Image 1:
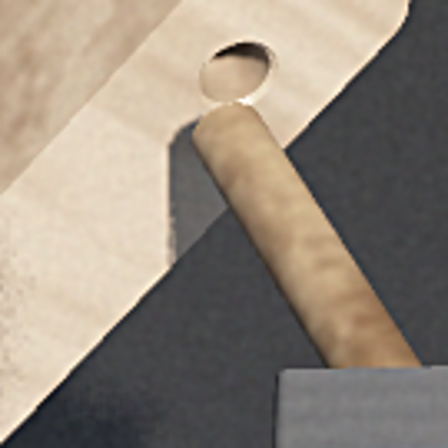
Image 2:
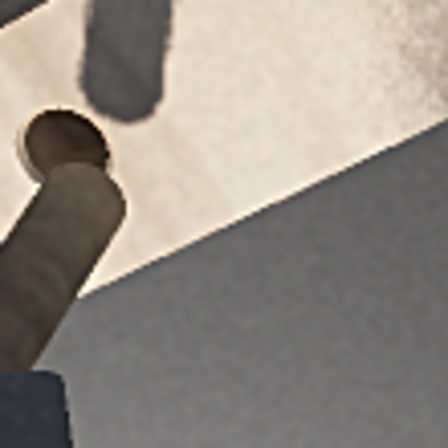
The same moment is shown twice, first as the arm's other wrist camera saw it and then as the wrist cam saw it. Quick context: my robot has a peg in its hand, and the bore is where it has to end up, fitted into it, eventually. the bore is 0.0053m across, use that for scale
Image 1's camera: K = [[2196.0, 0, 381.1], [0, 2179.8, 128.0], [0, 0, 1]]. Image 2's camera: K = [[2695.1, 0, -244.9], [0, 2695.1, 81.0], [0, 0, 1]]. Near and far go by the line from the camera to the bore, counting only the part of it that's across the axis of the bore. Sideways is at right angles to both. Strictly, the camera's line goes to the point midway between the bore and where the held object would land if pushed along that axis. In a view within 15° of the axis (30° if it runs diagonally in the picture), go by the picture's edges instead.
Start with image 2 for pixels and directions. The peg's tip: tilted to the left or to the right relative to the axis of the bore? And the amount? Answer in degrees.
0 degrees
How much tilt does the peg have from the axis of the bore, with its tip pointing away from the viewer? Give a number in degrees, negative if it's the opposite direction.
0
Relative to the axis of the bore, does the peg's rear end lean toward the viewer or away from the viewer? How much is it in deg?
0 degrees
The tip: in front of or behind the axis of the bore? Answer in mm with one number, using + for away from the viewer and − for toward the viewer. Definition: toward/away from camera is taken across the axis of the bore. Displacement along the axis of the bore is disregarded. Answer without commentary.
-1.3
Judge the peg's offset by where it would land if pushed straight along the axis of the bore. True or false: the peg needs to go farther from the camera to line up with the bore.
True
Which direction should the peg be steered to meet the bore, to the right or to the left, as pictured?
It should be steered to the left.
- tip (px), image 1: (226, 132)
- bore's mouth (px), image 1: (237, 76)
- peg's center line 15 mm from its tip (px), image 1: (316, 276)
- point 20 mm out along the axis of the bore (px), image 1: (358, 262)
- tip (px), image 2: (83, 201)
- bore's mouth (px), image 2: (64, 151)
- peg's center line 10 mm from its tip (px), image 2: (24, 292)
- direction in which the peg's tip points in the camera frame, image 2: [0.42, -0.46, 0.78]
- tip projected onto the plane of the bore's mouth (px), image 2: (110, 160)
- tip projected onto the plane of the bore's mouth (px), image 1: (199, 89)
